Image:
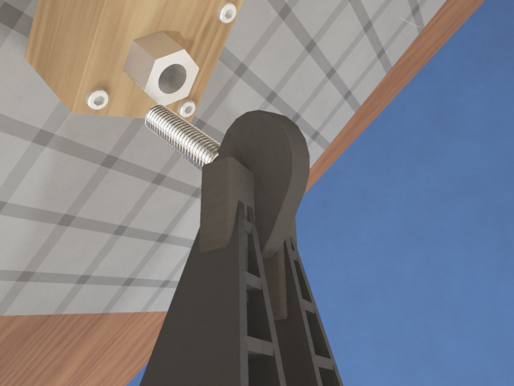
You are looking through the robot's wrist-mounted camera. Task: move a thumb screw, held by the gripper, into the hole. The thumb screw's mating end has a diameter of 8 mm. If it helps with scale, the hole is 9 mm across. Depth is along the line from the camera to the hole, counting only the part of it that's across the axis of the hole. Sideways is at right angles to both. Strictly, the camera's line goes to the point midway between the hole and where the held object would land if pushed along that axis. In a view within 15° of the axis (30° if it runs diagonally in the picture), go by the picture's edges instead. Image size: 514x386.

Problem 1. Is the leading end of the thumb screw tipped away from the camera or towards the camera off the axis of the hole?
away
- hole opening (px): [172, 79]
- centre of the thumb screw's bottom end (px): [157, 117]
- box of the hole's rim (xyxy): [158, 63, 186, 93]
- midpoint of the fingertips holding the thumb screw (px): [252, 187]
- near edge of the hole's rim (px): [163, 69]
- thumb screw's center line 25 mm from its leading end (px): [207, 154]
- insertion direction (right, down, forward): [-0.64, -0.60, 0.49]
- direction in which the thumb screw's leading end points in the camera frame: [-0.62, -0.45, 0.64]
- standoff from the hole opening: 3 mm
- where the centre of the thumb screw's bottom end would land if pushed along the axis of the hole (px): [151, 111]
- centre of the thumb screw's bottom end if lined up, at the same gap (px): [179, 84]
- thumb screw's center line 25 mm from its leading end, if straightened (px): [211, 170]
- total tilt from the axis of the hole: 12 degrees
